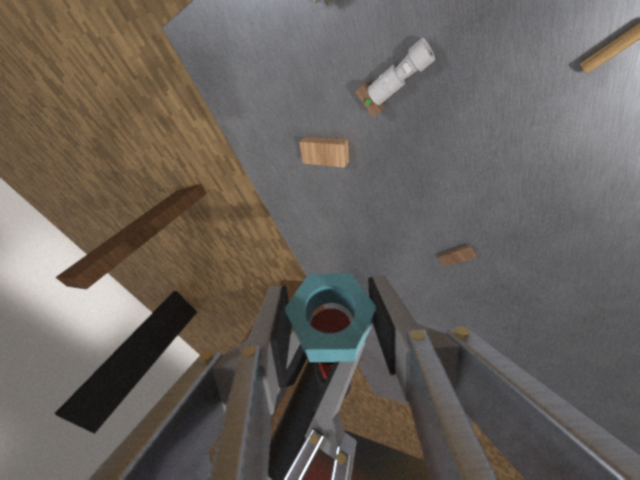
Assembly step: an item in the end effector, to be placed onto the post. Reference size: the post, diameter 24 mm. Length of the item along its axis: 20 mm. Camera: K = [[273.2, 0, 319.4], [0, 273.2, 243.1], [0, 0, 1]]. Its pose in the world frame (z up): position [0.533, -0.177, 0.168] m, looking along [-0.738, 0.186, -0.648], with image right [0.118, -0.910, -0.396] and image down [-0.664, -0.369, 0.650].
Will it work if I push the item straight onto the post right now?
Not yet. Move the item 1.8 mm to the far side. Then slide it straight on.

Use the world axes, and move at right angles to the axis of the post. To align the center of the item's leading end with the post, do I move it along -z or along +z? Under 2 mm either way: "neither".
neither

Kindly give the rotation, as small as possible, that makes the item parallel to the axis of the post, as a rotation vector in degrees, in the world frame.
[0, 1, 0]

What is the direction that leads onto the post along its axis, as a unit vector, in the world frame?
[-0.98, -0.14, -0.13]
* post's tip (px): [331, 326]
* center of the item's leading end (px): [331, 324]
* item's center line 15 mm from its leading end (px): [330, 312]
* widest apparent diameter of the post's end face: 38 px
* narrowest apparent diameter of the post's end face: 37 px
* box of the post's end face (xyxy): [312, 308, 350, 346]
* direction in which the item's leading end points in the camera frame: [0.07, 0.61, 0.79]
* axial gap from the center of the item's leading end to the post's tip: 8.0 mm
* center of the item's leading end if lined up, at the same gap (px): [330, 321]
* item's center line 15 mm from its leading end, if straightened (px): [330, 312]
